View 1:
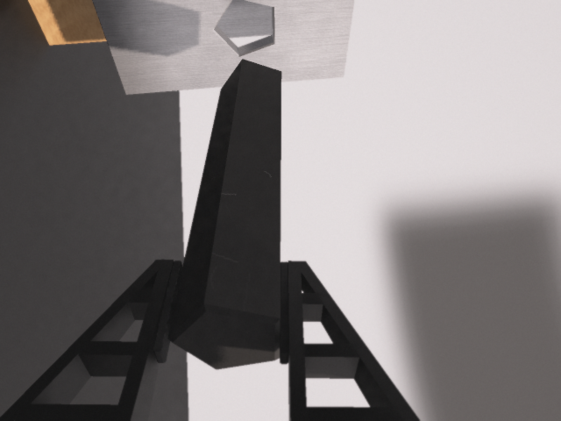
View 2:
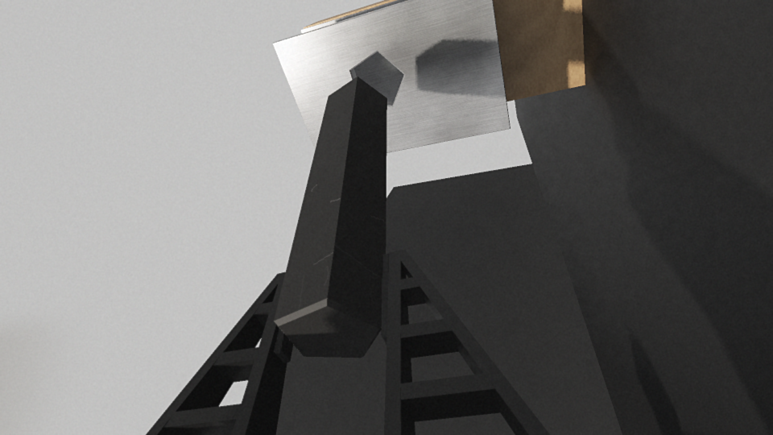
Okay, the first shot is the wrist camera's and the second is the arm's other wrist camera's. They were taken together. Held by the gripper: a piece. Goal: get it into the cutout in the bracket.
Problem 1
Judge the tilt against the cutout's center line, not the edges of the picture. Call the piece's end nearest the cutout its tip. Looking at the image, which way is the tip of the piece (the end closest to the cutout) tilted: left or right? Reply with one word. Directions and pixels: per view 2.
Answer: left

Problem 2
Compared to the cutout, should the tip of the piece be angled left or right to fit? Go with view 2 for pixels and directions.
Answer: Right.

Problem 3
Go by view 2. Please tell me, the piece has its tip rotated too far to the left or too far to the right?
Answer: Too far to the left.

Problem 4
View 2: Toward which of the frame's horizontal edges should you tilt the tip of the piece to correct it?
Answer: Toward the bottom edge
